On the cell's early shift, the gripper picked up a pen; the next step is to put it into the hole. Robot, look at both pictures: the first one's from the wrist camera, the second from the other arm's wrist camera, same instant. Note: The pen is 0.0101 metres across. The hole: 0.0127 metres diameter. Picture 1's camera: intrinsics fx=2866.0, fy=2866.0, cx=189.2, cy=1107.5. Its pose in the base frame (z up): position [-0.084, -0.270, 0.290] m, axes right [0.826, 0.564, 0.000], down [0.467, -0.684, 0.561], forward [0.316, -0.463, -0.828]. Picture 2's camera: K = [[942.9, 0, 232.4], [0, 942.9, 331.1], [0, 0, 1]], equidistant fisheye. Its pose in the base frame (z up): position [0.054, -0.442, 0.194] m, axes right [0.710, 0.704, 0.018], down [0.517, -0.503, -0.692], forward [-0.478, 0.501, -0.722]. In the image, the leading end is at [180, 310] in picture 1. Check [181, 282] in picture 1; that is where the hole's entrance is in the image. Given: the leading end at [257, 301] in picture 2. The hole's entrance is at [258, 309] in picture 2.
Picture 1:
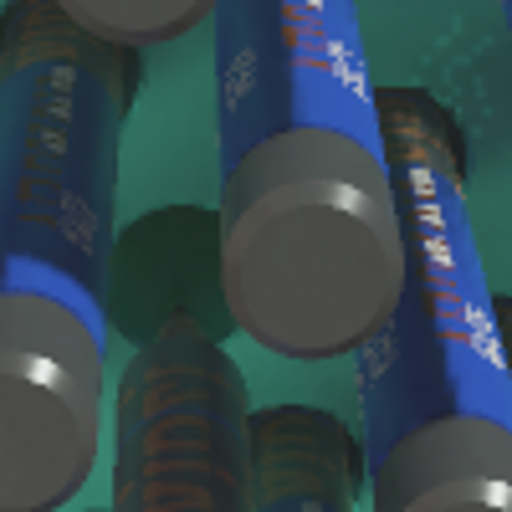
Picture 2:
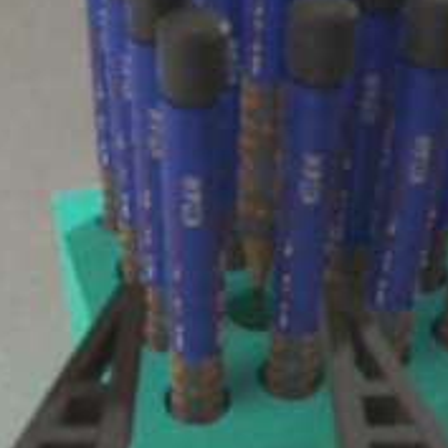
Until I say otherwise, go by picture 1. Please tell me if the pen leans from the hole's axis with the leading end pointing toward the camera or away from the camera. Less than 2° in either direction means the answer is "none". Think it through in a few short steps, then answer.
Leading end at [180, 310]
30 mm back along its center line: [182, 444]
If it were straight, that would be at [179, 444]
The difference has a component of 0.1 px toward the camera
At about 12.89 px/mm, that's 0.1 / 12.89 = 0.0 mm
Its rear end leans asin(0.0 / 30) = 0° that way
So: none

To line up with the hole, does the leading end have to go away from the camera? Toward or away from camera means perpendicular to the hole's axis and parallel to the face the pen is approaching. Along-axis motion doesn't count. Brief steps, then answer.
Picture 1: leading end at [180, 310], hole at [181, 282]
Picture 2: leading end at [257, 301], hole at [258, 309]
Let g be the gap along the axis, d the offset away from picture 1's camera, and s the offset to the right in picture 1
s ≈ 0.0 mm
In picture 1 it looks 2.3 mm out along the axis: 0.31 g + 0.95 d = 2.3
In picture 2 it looks 1.7 mm out along the axis: 0.71 g - 0.7 d - 0.1 s = 1.7
Solving: g = 3.6 mm, d = 1.2 mm
So: No
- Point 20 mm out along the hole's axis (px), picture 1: [180, 364]
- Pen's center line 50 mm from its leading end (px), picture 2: [269, 97]
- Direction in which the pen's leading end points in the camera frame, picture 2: [-0.03, 0.69, 0.72]
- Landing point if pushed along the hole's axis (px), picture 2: [257, 313]
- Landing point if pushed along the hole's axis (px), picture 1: [181, 296]
